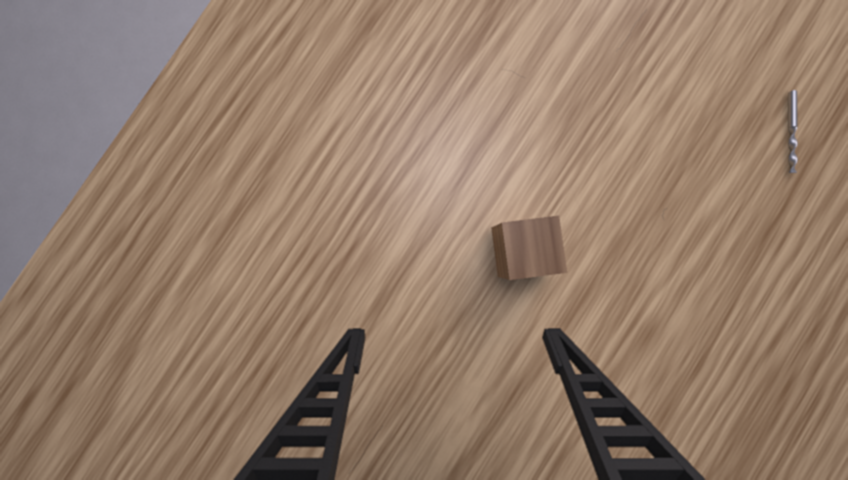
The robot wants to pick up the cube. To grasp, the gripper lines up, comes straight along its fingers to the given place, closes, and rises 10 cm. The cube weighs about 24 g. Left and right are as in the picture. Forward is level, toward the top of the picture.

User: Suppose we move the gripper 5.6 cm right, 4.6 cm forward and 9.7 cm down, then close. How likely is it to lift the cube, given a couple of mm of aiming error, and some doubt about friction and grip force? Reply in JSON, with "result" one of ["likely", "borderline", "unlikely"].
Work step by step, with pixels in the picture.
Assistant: Open fingertips: (480, 226) and (578, 226)
Their height above the table: 2.0 cm
Way in: clear.
The fingers overlap it by 1.9 cm from their tips.
Width at the pads: 3.4 cm
Once gripped, the pads press on it about 5° from head-on.
Weight: about 24 g
Center of mass: (526, 248)
The pads can hold that.
Answer: {"result": "likely"}

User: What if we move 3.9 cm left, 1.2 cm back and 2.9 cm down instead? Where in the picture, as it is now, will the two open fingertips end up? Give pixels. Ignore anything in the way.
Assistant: (285, 347) and (429, 347)

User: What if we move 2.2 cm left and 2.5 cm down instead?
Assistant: (323, 320) and (470, 320)

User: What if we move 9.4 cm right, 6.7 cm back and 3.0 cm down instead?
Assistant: (597, 478) and (743, 478)

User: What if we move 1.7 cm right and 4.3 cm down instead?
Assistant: (416, 314) and (547, 314)
